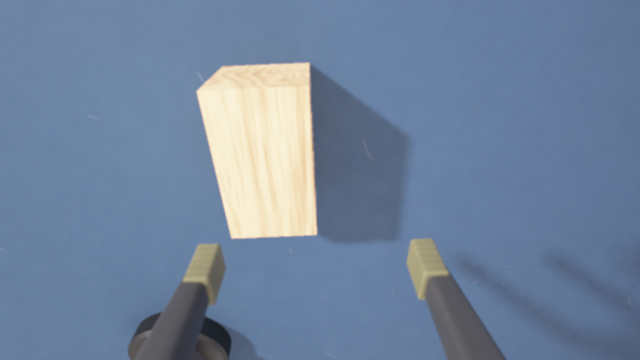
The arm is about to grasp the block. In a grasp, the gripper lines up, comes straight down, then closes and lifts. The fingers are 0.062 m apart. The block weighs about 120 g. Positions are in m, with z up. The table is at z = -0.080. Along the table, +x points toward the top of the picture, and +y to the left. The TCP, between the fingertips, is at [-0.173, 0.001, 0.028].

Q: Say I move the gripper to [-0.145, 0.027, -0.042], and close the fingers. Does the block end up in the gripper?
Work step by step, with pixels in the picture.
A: Open fingertips: [195, 106] and [326, 104]
Their height above the table: 0.038 m
Way in: clear.
The fingers overlap it by 0.010 m from their tips.
Width at the pads: 0.048 m
Once gripped, the pads press on it head-on.
Weight: about 120 g
Center of mass: [270, 151], 0.031 m horizontally from the middle of where it's gripped
The pads can hold that.
Answer: Yes.

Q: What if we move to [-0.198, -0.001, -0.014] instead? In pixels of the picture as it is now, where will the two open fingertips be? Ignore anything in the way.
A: [256, 231] and [382, 228]

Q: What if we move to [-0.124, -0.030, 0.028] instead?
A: [315, 116] and [553, 112]

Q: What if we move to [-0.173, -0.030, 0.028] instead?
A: [316, 254] and [498, 250]

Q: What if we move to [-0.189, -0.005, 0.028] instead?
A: [248, 288] and [418, 284]

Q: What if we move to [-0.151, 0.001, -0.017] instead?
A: [240, 139] and [388, 137]

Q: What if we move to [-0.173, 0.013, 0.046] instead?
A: [167, 303] and [383, 297]

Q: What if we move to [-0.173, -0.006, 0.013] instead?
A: [254, 225] and [418, 222]

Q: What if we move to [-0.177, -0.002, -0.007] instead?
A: [252, 205] and [394, 202]
